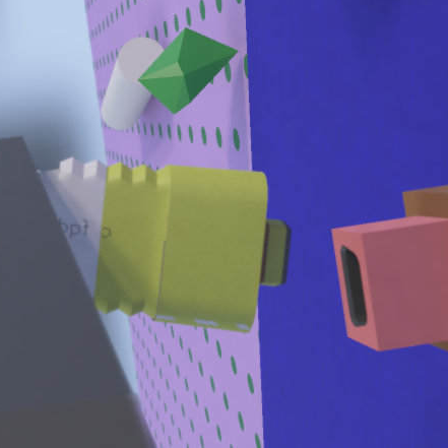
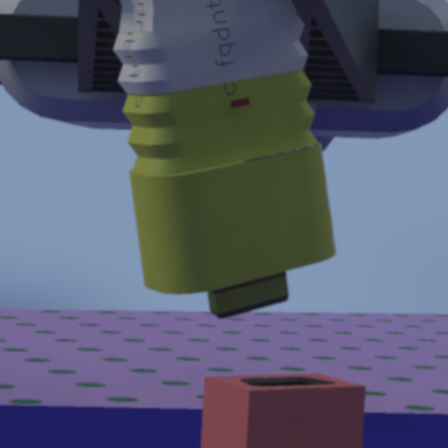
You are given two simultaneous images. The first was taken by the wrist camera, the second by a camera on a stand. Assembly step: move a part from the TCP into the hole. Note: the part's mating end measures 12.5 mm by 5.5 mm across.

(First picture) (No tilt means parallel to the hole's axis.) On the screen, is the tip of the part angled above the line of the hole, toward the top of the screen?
No
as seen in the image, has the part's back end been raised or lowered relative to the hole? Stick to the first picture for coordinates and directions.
it's been raised.
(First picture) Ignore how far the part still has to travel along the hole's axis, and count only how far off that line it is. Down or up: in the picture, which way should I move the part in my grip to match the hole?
down
